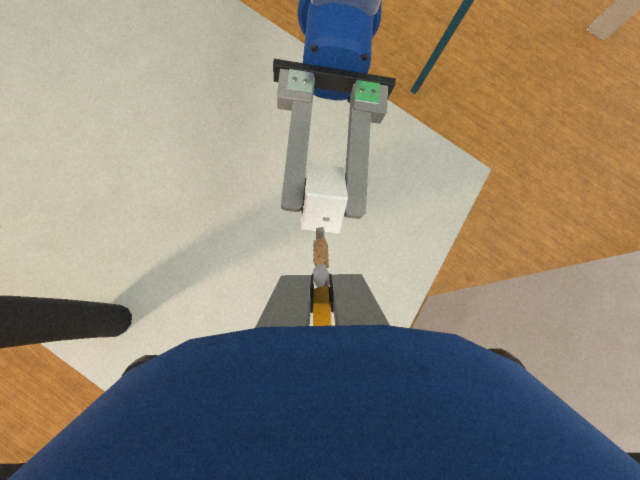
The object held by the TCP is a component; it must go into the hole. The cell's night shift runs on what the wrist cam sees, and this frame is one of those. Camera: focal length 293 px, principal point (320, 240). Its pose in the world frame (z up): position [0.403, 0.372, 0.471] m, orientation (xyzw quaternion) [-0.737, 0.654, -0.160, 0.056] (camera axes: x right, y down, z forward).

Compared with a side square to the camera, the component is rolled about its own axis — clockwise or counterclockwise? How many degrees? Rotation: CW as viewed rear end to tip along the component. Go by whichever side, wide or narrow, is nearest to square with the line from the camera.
Can't tell exactly from this view: probably between 6° clockwise and 37° counterclockwise. A closer look or another angle would help.

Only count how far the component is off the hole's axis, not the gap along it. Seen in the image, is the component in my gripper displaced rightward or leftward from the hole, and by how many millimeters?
Leftward, 4 mm

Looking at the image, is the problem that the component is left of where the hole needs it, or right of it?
It's left of it.

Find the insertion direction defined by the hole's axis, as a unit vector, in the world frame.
[0.84, 0.00, -0.55]

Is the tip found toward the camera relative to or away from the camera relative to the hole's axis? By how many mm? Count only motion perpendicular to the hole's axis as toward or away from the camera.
9 mm toward

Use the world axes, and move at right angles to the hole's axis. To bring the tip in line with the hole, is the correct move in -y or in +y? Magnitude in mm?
6 mm -y

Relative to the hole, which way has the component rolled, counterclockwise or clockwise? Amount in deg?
Can't tell exactly from this view: probably between 10° clockwise and 33° counterclockwise. A closer look or another angle would help.

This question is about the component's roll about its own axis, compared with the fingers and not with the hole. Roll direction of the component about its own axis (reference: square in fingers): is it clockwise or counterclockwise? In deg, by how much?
Hard to tell from this view: probably between 3° counterclockwise and 46° counterclockwise. A closer look or another angle would help.
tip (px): (320, 228)
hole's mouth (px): (326, 219)
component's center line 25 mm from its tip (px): (321, 258)
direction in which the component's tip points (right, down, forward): [-0.01, -0.63, 0.77]
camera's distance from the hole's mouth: 19.0 cm
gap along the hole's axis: 22 mm
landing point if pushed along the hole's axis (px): (320, 208)
